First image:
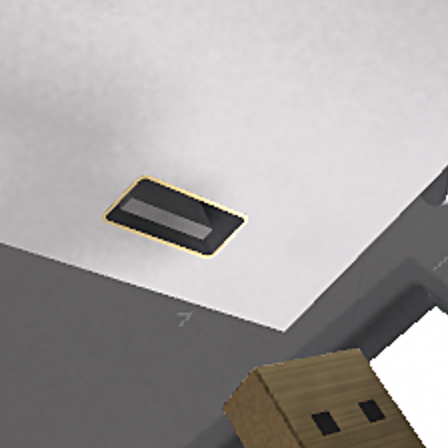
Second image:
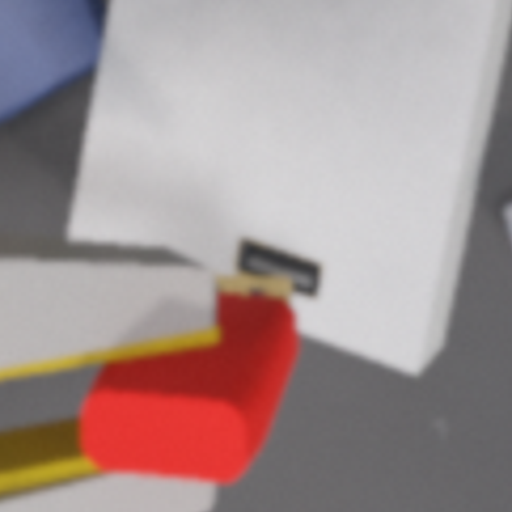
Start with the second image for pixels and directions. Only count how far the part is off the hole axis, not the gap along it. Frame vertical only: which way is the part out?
Toward the top
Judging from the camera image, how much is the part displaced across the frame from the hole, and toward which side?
2.7 mm toward the right
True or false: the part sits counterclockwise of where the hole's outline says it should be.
True.
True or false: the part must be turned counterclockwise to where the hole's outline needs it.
False
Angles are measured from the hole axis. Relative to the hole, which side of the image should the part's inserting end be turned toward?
Right
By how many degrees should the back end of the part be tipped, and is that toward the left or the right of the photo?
13°, toward the left.
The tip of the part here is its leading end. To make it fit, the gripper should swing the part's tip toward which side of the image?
Right
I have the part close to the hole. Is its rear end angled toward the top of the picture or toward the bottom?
Bottom
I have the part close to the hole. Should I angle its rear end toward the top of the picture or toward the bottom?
Top
